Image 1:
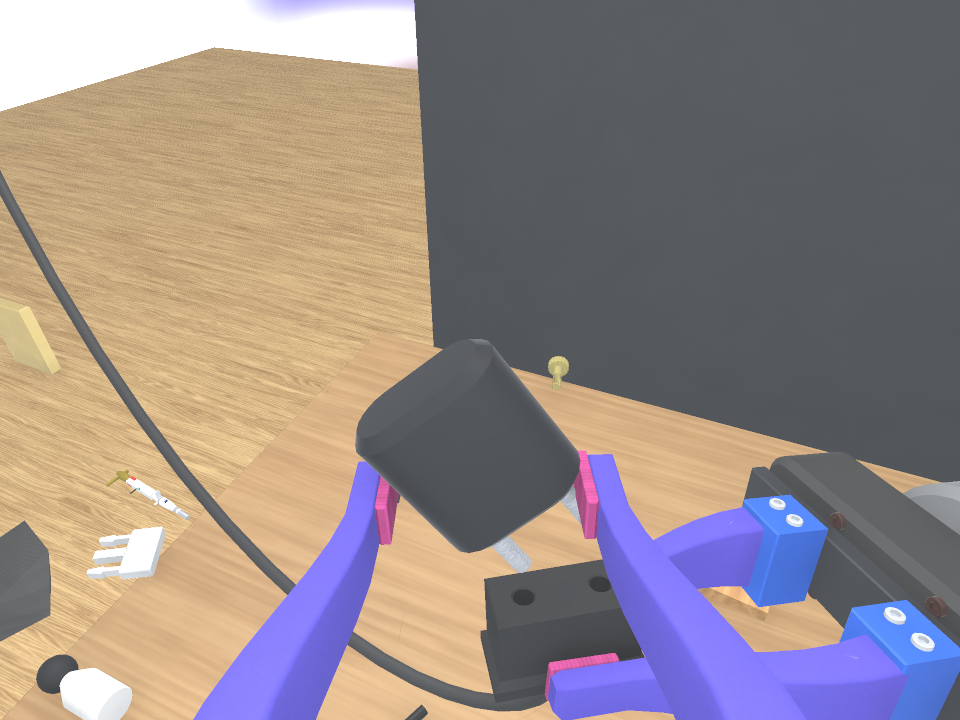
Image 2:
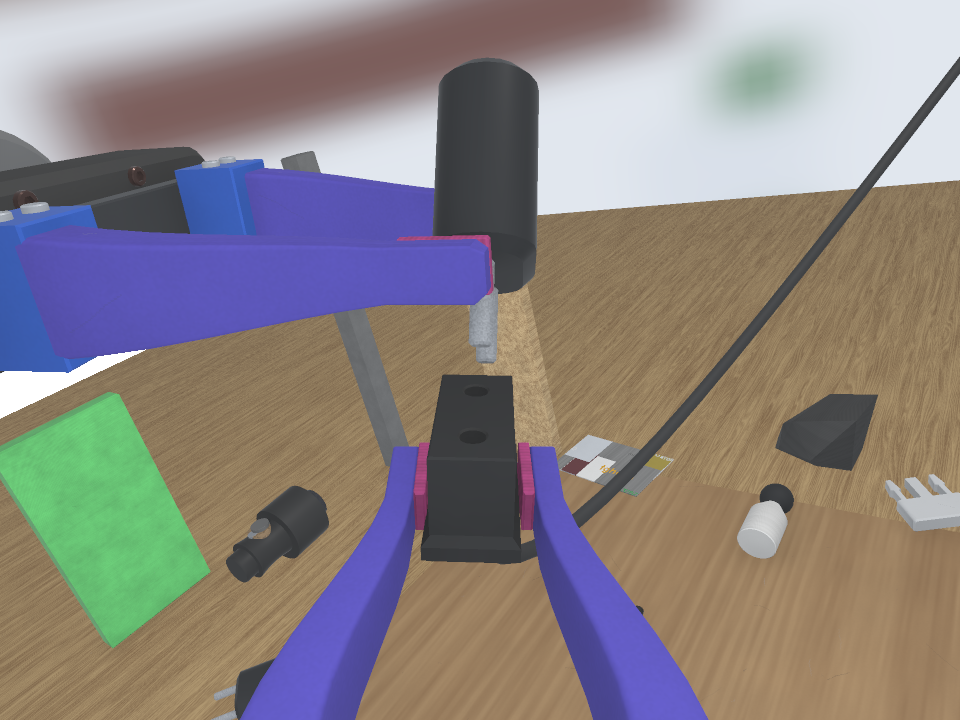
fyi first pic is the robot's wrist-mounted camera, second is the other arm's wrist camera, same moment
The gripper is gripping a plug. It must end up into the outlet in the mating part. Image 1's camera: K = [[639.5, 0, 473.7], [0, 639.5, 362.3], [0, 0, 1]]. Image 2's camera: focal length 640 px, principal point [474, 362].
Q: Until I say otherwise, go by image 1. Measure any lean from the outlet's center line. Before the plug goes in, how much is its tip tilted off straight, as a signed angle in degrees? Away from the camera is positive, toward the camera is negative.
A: +11°
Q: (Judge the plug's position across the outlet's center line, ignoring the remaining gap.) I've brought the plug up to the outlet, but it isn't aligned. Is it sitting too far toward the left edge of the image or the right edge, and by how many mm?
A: The left edge, 1 mm
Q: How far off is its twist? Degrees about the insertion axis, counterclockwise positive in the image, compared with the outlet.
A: -3
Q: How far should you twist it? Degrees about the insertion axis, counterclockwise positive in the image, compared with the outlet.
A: +3
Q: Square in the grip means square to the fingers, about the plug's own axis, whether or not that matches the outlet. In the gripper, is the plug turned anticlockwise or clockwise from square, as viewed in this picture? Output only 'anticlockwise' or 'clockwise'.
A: anticlockwise
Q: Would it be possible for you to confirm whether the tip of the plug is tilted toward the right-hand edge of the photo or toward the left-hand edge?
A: It is tilted toward the right-hand edge.
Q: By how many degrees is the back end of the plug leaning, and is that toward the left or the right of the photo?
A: 32°, toward the left.
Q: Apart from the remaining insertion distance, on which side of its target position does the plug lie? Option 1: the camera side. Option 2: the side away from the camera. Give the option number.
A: 2
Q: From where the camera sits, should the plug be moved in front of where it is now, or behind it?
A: in front
